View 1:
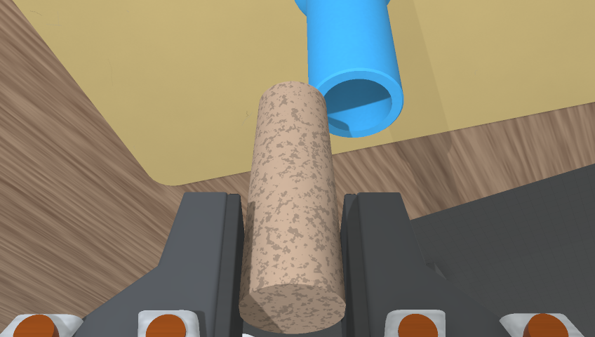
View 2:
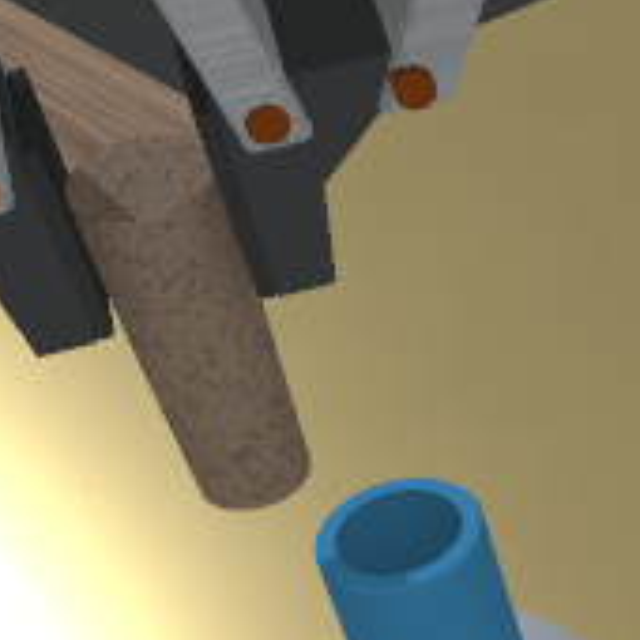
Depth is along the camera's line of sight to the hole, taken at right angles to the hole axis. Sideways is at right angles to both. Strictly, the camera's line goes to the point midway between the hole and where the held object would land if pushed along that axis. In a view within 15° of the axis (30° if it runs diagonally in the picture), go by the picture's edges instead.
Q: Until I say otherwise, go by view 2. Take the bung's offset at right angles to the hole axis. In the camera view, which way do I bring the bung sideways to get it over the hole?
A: To the right
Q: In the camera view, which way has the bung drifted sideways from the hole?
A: To the left
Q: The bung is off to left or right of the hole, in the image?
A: Left
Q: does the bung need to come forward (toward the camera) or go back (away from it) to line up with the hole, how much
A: forward, 8 mm
